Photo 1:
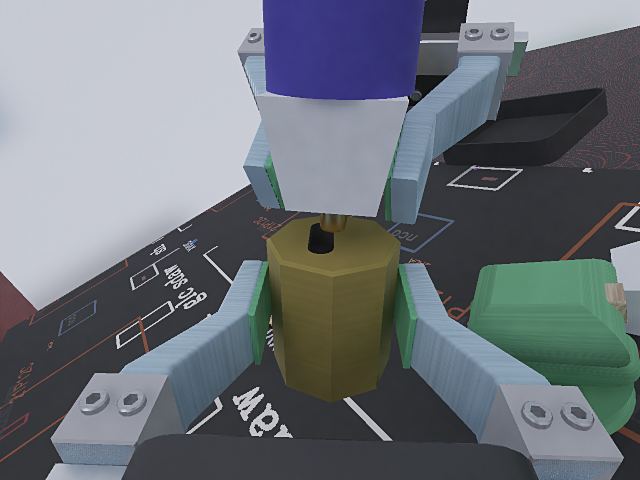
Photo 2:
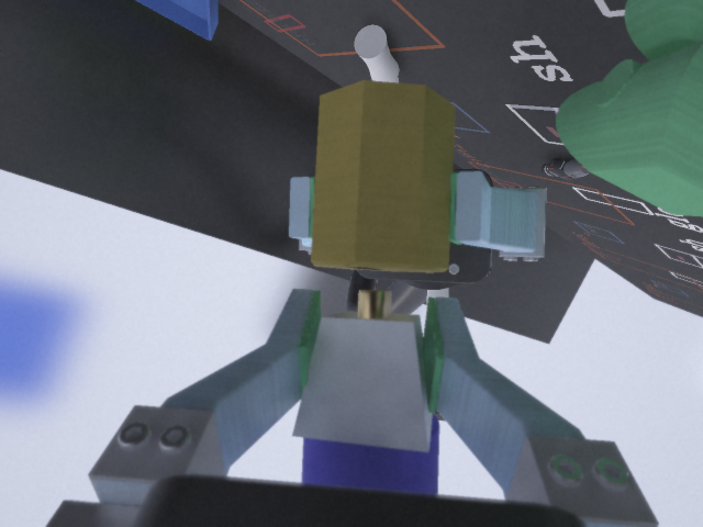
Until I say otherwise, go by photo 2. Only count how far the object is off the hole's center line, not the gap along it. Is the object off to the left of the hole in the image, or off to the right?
It's off to the right.
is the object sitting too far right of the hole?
yes
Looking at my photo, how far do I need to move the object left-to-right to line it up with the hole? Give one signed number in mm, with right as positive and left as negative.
-4.3 mm
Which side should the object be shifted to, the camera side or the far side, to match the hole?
The far side, 1.9 mm.
